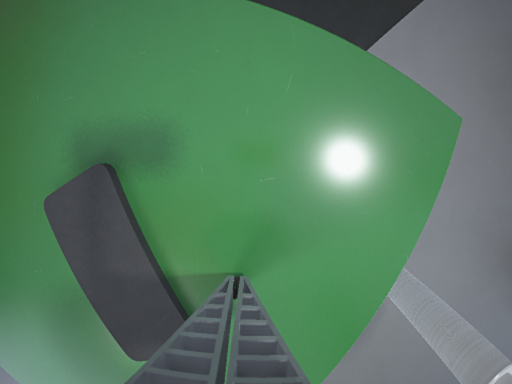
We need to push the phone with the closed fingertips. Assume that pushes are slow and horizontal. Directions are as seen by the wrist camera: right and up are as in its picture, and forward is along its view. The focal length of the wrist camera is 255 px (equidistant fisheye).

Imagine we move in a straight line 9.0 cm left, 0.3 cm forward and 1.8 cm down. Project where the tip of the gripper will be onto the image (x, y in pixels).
[125, 293]

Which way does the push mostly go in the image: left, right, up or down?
left

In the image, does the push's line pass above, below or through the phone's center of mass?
Below it

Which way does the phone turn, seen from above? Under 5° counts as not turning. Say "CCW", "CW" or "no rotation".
CW
